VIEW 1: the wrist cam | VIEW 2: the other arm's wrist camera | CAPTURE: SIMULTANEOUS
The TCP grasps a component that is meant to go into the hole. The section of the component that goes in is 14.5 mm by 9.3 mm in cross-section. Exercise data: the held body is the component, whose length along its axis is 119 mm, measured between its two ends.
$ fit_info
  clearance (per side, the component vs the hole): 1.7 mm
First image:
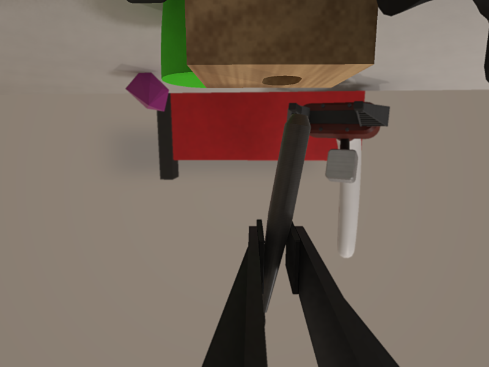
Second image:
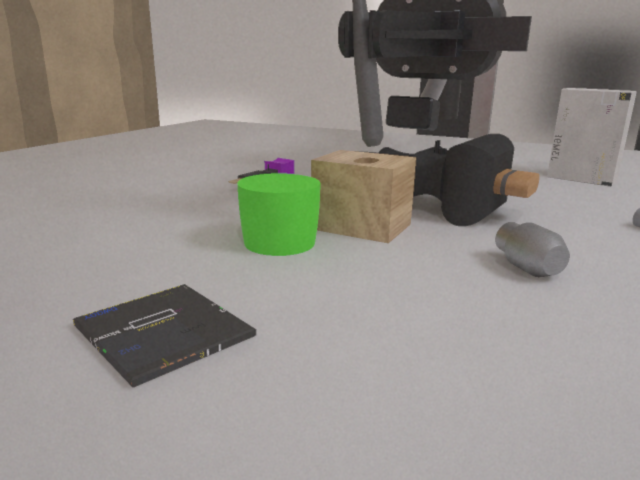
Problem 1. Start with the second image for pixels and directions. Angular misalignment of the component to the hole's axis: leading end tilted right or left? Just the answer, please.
right
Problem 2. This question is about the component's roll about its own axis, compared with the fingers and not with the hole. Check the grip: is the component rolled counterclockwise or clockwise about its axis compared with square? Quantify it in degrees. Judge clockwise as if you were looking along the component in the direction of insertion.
0°
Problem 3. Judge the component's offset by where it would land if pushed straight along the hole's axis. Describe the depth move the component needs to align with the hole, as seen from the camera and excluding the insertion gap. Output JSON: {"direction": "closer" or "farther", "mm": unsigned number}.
{"direction": "farther", "mm": 14}
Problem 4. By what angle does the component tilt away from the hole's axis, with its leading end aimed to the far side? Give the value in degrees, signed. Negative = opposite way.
-5
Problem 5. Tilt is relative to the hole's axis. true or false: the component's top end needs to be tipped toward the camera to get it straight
true
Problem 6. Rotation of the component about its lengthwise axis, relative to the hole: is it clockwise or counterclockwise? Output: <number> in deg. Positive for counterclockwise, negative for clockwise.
1
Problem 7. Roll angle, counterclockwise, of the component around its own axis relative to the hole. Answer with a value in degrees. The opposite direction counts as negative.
1
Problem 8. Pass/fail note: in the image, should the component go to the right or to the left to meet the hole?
To the left
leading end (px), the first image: [299, 115]
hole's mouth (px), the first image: [281, 80]
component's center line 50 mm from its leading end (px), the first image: [275, 239]
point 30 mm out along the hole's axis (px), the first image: [279, 169]
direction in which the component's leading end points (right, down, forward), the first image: [0.17, -0.97, -0.15]
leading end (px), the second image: [373, 145]
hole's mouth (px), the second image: [366, 160]
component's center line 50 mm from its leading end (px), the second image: [363, 44]
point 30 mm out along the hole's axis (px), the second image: [368, 104]
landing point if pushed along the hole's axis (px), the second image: [372, 165]
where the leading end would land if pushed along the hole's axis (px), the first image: [300, 86]
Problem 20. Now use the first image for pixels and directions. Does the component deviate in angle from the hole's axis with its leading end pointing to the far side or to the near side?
far side
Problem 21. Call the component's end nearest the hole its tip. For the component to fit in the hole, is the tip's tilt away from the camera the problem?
Yes
